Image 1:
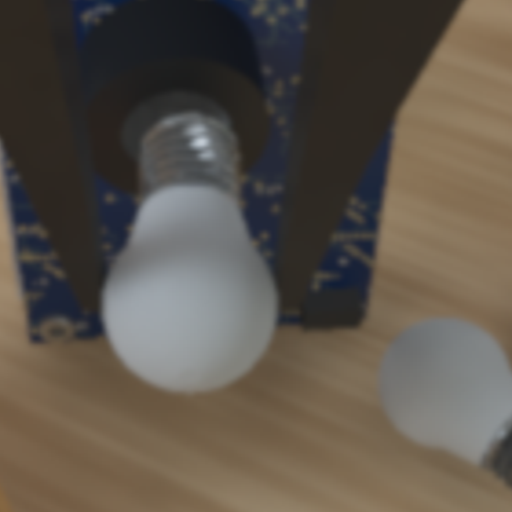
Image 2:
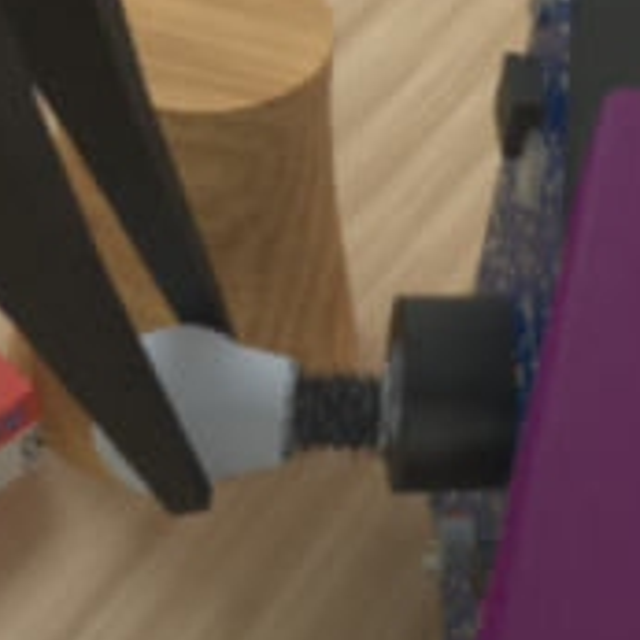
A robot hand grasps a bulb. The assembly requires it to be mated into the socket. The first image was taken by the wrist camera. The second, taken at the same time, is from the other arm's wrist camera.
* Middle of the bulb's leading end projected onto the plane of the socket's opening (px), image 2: (394, 411)
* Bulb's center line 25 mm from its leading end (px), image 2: (205, 410)

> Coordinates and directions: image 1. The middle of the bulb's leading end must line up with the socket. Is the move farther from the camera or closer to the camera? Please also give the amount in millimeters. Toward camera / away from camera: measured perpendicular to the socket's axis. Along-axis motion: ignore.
Closer, 2.0 mm

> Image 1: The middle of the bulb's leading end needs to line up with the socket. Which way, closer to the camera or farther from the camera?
Closer
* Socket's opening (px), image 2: (394, 392)

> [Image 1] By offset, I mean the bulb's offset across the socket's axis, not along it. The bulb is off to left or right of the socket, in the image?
Right

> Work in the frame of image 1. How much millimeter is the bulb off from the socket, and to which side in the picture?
1.8 mm to the right

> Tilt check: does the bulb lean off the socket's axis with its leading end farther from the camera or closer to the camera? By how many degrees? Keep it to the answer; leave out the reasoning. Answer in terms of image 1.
Closer, 3°
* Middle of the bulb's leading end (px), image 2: (388, 412)

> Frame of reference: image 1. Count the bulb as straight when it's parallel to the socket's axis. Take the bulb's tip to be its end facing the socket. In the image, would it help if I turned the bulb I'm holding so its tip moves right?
No

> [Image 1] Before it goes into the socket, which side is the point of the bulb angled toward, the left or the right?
It's angled toward the right.
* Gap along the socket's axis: 0.8 mm
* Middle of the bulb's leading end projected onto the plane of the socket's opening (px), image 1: (189, 142)
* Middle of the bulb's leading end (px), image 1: (190, 145)
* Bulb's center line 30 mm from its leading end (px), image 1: (190, 314)
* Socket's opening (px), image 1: (176, 133)
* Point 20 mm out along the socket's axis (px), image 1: (188, 235)

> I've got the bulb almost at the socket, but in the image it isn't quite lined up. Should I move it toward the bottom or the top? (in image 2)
top

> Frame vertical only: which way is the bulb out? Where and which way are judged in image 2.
Toward the bottom
